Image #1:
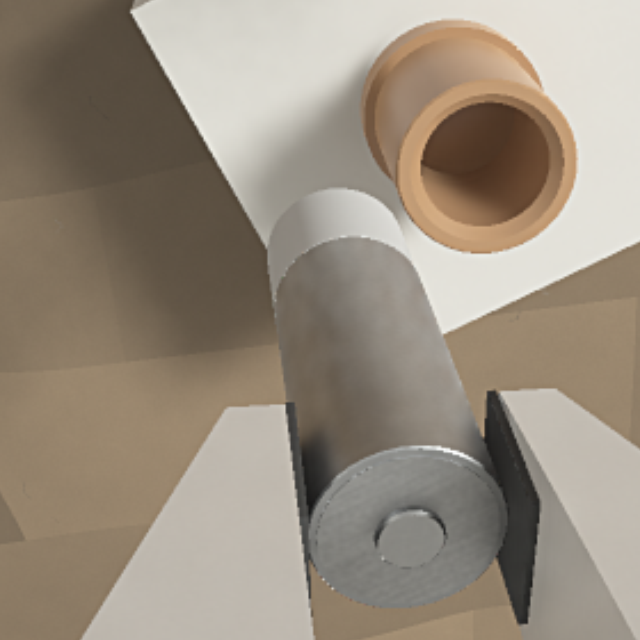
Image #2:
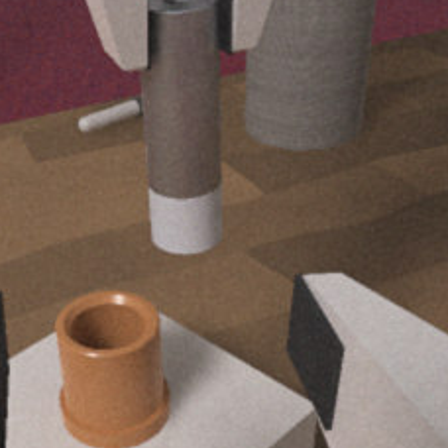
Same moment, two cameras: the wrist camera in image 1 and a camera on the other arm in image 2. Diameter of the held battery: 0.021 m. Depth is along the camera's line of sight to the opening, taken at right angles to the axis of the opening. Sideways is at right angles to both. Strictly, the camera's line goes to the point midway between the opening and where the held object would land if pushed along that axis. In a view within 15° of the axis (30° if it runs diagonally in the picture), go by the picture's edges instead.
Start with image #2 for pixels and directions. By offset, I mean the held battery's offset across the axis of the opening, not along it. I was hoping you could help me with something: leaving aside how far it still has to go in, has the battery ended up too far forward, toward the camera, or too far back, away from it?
back

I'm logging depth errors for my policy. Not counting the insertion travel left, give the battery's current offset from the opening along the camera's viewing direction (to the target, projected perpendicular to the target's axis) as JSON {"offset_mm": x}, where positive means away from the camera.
{"offset_mm": 12.8}

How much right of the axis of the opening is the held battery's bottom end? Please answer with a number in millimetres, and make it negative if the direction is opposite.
25.3

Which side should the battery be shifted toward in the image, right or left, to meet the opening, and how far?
Left, 25.3 mm

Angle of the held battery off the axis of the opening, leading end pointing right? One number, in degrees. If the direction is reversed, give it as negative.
1
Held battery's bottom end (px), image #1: (335, 251)
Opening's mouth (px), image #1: (488, 169)
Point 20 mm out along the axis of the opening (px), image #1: (515, 213)
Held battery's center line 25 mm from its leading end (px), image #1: (355, 327)
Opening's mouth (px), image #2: (107, 321)
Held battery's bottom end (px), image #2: (187, 235)
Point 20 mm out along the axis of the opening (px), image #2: (102, 266)
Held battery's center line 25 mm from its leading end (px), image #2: (183, 160)
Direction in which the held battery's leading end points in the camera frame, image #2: [0.09, 0.83, 0.55]
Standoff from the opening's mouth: 20.8 mm
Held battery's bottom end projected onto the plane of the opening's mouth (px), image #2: (188, 291)
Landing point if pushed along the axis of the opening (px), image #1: (324, 202)

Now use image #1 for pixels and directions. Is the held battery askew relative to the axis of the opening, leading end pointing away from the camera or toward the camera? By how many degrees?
1° toward
